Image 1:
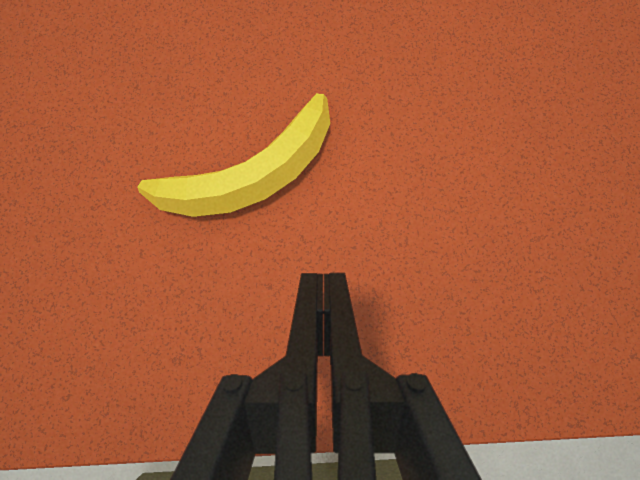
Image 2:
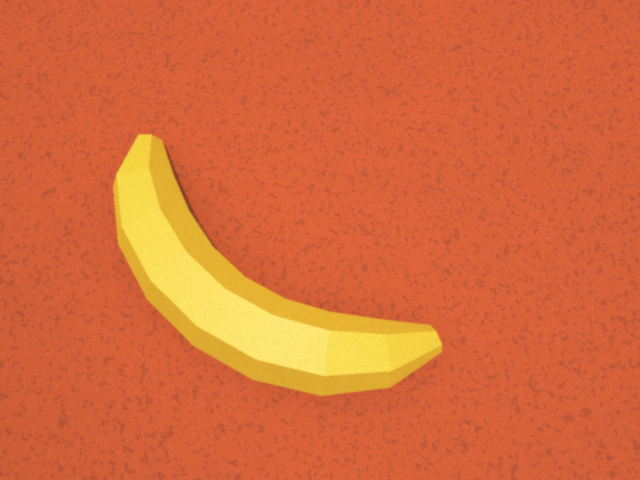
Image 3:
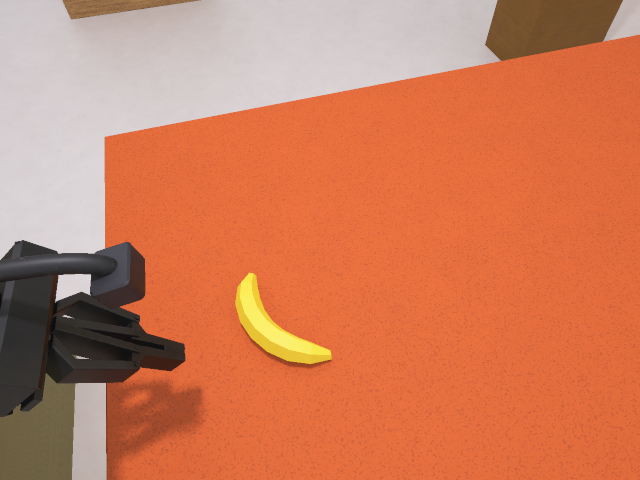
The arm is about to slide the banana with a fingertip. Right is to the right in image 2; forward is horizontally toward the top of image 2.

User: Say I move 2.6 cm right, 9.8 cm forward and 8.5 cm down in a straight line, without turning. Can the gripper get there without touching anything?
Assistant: No.
